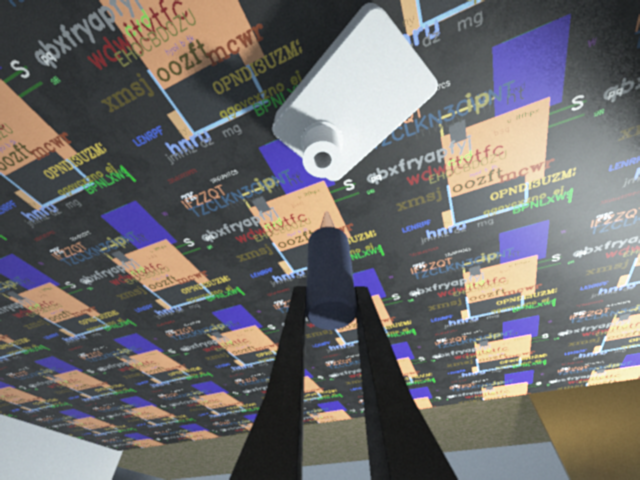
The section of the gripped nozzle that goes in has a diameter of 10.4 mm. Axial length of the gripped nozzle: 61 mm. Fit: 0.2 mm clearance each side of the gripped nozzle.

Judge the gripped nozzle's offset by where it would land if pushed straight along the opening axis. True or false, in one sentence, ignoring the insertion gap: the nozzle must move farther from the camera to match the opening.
False, it must not move farther from the camera.
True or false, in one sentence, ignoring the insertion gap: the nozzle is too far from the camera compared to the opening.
True, it is too far from the camera.
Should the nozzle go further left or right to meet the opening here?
left
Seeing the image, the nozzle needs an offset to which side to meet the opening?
The left
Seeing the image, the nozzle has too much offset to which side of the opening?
The right
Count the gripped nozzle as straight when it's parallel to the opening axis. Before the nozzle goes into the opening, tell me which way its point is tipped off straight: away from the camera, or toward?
Away
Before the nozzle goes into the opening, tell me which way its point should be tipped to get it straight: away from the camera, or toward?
Toward
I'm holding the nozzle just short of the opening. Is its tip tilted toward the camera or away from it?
Away from the camera.
